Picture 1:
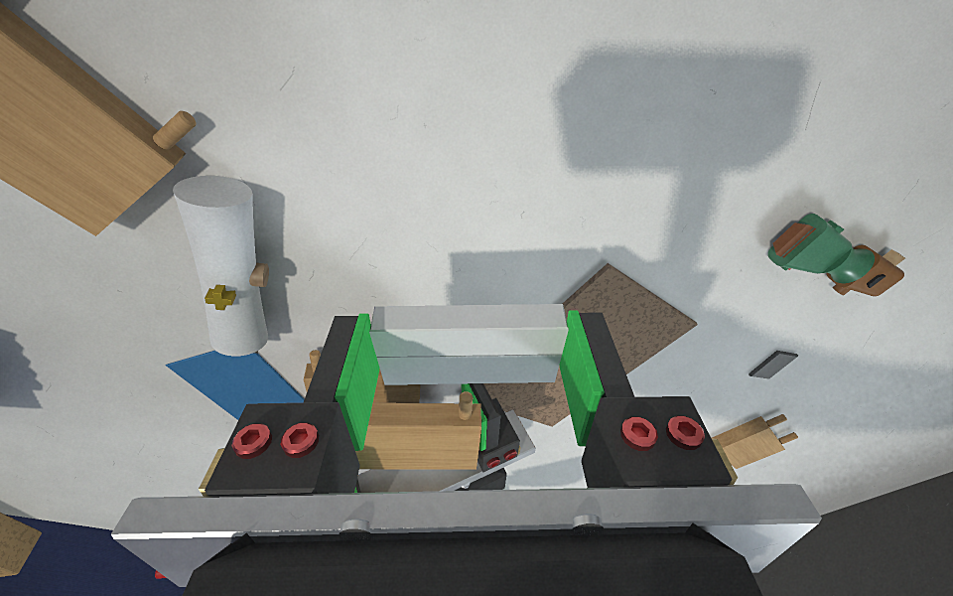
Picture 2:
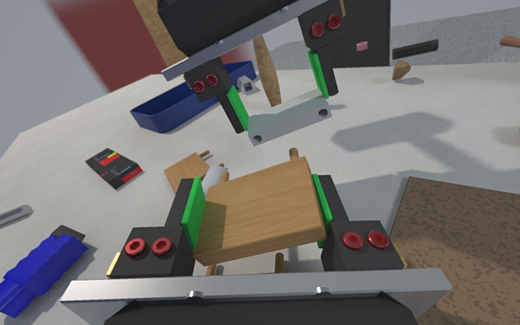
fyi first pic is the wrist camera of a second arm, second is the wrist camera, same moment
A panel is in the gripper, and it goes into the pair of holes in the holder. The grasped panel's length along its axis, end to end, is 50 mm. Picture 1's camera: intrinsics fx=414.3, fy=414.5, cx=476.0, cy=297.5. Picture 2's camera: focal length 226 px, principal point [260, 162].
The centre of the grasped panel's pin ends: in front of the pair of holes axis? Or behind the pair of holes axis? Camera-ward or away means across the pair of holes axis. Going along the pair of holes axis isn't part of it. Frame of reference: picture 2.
behind

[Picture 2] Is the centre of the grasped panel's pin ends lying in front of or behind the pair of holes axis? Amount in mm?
8.0 mm behind

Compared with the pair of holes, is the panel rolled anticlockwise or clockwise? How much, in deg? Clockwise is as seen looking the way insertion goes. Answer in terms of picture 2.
0 degrees

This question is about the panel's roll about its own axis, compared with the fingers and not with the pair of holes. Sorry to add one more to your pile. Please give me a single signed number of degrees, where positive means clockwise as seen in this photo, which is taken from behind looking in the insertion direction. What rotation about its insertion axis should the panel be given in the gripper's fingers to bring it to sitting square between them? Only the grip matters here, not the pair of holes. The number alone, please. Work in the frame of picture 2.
23

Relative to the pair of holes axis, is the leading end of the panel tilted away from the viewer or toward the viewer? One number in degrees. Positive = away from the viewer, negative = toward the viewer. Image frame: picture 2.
-1
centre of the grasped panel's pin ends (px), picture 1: [404, 396]
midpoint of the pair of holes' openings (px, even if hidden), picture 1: [469, 371]
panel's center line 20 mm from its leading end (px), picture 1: [409, 425]
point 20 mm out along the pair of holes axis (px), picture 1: [470, 405]
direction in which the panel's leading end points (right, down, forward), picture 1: [0.05, -0.69, -0.72]
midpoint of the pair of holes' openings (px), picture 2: [289, 126]
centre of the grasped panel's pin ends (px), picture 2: [258, 162]
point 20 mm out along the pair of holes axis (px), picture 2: [294, 146]
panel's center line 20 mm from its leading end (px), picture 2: [257, 189]
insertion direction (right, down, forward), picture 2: [-0.03, -0.62, 0.78]
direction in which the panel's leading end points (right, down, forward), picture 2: [0.01, -0.64, 0.77]
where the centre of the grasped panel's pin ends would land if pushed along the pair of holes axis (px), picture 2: [257, 143]
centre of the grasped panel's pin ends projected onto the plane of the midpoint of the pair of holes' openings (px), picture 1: [397, 364]

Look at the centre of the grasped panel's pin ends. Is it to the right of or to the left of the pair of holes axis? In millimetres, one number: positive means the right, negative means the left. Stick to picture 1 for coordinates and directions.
-20.5

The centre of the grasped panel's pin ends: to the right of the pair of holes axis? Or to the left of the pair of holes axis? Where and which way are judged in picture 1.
left
